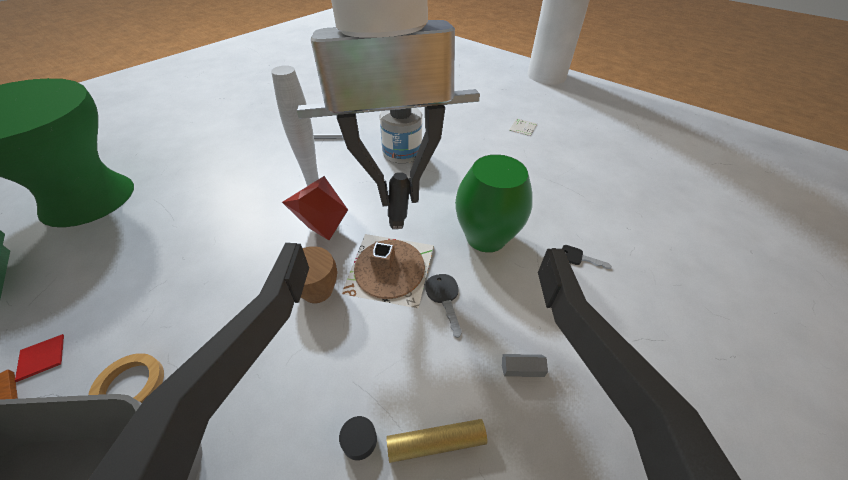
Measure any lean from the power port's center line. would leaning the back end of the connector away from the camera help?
no
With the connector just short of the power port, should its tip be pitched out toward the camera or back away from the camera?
Back away from the camera
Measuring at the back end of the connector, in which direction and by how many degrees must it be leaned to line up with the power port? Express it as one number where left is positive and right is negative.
+7°
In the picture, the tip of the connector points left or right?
left
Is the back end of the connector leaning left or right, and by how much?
Right, 7°
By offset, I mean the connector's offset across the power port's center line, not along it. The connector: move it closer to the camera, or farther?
Closer
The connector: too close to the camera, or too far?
Too far
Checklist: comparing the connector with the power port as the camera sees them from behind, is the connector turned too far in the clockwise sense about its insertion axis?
No
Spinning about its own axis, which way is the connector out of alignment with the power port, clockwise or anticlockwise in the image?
It's out anticlockwise.
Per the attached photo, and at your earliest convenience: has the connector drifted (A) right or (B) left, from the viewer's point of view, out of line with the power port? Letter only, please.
A
